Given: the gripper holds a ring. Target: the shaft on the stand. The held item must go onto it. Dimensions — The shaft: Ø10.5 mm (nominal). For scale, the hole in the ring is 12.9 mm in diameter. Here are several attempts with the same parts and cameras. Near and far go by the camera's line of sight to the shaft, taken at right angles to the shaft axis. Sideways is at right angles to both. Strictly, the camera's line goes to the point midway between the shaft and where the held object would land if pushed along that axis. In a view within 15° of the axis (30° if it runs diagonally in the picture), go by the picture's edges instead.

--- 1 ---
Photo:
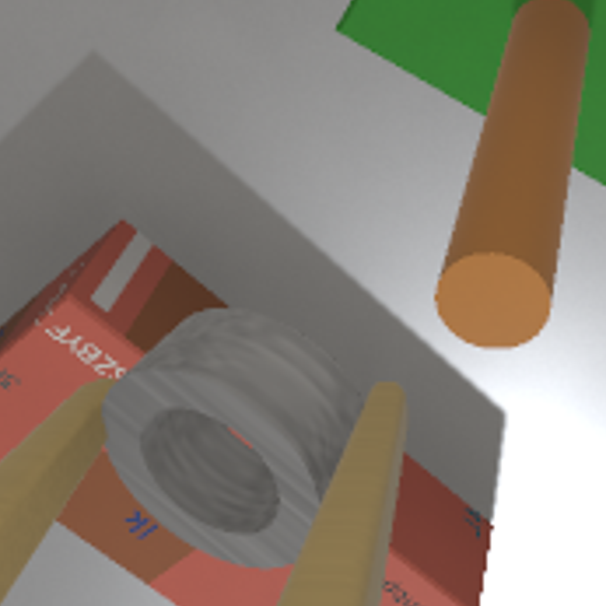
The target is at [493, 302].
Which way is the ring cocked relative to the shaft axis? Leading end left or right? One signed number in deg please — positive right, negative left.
17
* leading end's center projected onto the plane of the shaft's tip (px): [300, 336]

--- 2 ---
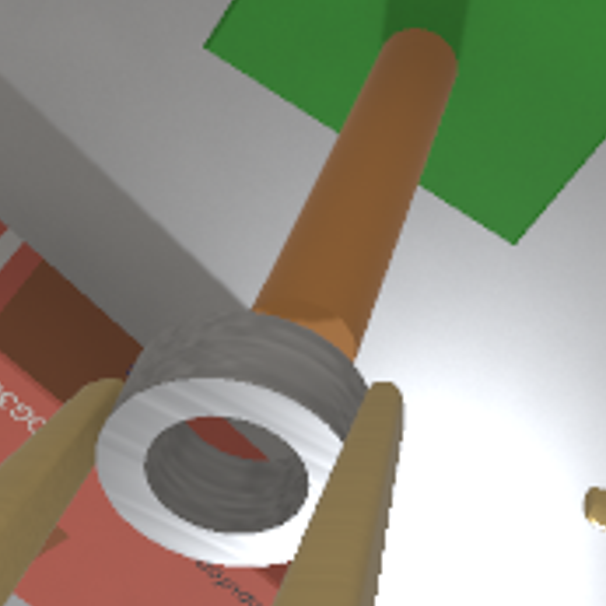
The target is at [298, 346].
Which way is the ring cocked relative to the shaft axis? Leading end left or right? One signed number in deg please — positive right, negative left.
-3
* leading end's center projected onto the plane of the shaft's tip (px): [280, 346]

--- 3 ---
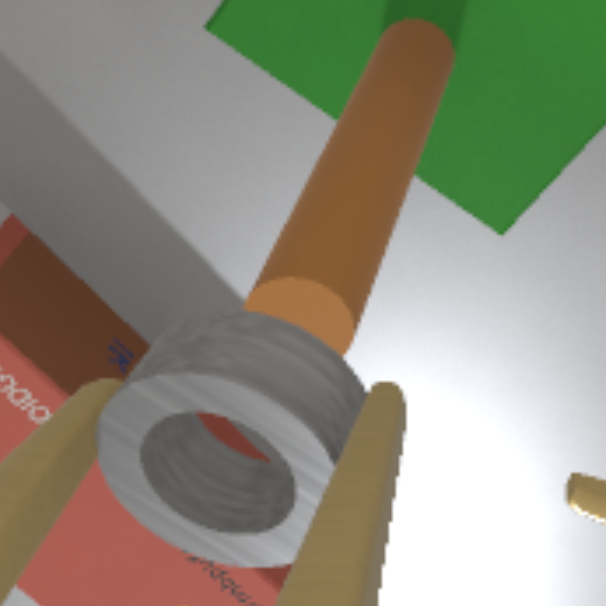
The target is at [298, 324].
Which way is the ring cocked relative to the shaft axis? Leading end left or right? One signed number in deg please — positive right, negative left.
6
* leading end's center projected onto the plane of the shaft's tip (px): [297, 323]

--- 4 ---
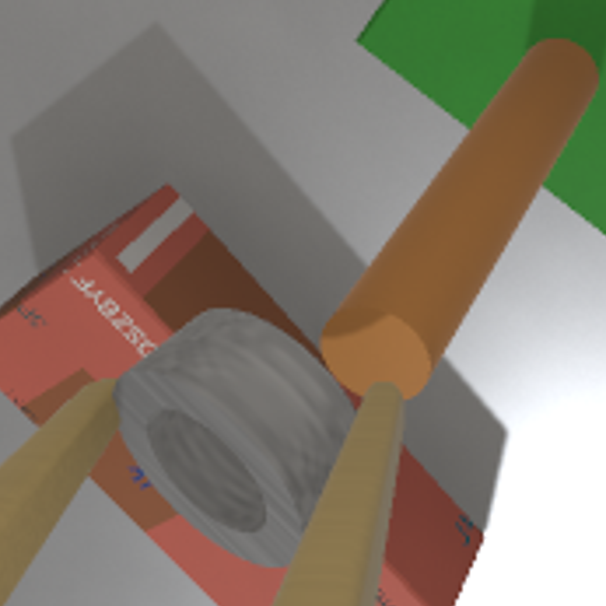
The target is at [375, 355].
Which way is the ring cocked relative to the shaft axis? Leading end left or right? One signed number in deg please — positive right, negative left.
12
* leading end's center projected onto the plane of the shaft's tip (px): [322, 347]

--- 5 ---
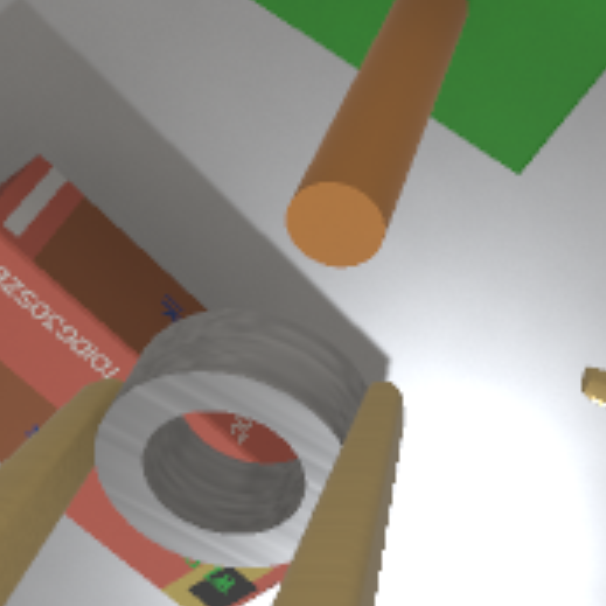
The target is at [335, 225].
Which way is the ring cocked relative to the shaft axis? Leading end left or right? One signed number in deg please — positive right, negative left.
0
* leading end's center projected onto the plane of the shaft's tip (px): [335, 225]

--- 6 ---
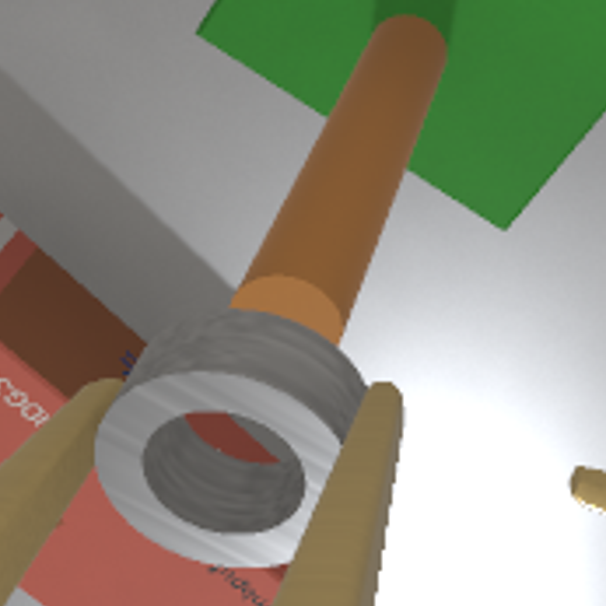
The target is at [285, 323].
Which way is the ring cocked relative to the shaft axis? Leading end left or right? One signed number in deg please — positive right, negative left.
0
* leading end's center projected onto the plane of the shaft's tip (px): [287, 332]
